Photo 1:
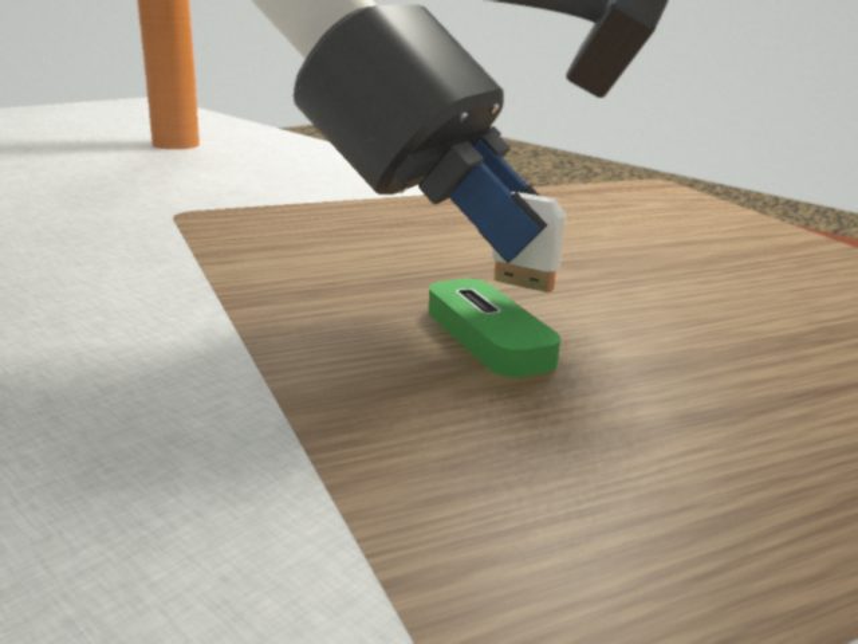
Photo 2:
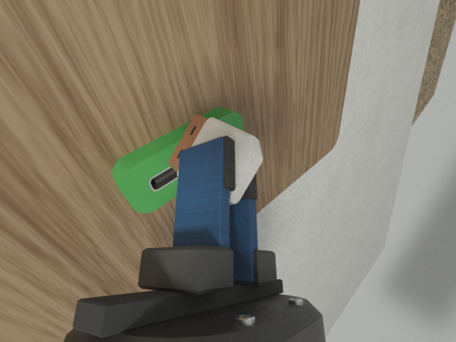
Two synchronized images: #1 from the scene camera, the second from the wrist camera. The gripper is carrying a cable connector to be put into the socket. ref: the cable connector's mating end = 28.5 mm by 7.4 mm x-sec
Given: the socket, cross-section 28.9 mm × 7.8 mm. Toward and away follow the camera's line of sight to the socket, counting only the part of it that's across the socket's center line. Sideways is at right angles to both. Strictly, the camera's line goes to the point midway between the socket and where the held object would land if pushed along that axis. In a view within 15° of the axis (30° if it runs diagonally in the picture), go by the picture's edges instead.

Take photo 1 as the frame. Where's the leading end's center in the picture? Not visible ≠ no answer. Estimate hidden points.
(523, 284)
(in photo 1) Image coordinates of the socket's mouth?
(477, 300)
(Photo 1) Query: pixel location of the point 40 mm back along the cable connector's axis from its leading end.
(531, 200)
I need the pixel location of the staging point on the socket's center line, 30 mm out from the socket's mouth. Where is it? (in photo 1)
(482, 238)
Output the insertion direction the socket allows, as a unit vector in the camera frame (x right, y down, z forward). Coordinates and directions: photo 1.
[-0.05, 0.91, 0.40]
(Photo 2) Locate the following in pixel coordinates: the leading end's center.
(186, 141)
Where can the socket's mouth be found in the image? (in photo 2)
(175, 171)
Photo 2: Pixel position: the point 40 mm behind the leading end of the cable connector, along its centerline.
(243, 177)
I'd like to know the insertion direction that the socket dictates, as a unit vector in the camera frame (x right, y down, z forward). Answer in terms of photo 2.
[-0.65, -0.41, 0.64]
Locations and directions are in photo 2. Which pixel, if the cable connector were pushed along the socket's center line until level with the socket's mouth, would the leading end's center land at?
(177, 135)
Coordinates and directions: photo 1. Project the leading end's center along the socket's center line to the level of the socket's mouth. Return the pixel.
(521, 302)
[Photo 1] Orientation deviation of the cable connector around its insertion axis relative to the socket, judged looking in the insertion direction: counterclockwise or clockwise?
counterclockwise
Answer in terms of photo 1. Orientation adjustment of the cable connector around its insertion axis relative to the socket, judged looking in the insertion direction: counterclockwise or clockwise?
clockwise
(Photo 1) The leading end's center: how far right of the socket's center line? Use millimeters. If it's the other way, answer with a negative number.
20.3
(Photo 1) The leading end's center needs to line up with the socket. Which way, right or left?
Left
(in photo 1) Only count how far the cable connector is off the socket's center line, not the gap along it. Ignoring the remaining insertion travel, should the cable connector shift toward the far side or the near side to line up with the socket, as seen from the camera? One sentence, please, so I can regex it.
It should shift toward the near side.
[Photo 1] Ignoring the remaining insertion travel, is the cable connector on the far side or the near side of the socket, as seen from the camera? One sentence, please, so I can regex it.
It is on the far side.
